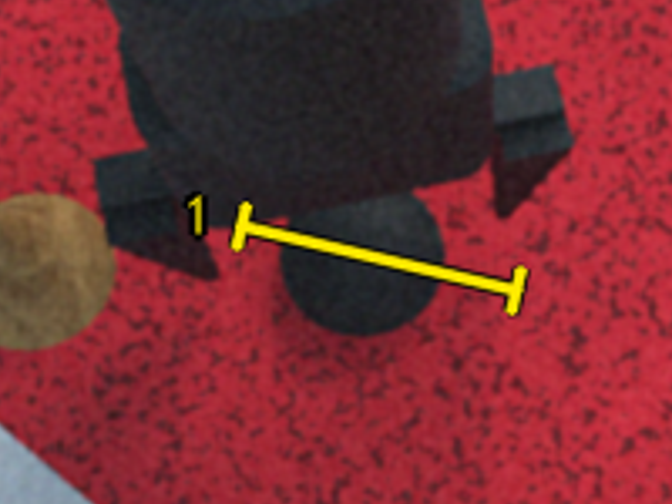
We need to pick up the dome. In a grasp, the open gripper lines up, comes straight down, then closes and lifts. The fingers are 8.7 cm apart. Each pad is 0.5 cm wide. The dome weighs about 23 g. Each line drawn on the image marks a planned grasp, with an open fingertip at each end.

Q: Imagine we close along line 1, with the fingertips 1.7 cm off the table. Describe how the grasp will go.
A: It slips out of the fingers as they lift.
